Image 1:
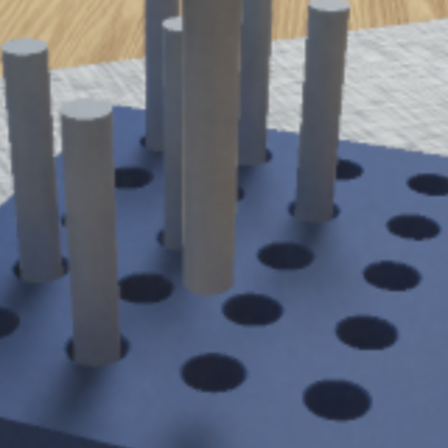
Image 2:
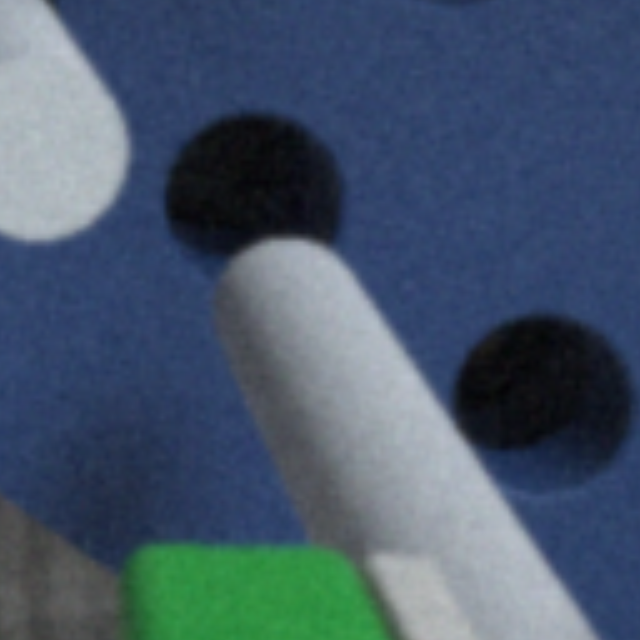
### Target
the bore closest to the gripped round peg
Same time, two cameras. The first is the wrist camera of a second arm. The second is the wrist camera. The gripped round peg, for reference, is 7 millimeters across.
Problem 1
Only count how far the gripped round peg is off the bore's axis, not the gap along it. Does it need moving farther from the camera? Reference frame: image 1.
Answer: Yes.

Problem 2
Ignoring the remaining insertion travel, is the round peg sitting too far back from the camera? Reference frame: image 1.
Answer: No.

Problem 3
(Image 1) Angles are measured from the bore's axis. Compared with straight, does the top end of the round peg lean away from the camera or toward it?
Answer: toward

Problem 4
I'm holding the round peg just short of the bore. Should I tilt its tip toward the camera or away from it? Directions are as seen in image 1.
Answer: Toward the camera.

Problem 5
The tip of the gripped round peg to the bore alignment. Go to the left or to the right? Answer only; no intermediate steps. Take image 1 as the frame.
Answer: right

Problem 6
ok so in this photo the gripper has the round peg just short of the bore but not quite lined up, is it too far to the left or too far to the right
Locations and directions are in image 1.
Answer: too far to the left
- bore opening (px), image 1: [213, 372]
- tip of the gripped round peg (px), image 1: [208, 281]
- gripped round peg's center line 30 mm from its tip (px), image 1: [211, 75]
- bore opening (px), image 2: [253, 204]
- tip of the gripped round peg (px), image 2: [287, 312]
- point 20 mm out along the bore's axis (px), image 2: [333, 303]
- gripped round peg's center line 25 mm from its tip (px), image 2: [406, 524]
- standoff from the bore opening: 17 mm
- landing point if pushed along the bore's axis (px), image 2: [226, 229]
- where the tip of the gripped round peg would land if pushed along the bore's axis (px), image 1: [206, 379]

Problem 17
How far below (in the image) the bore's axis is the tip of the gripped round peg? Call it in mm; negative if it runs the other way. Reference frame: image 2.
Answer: 1
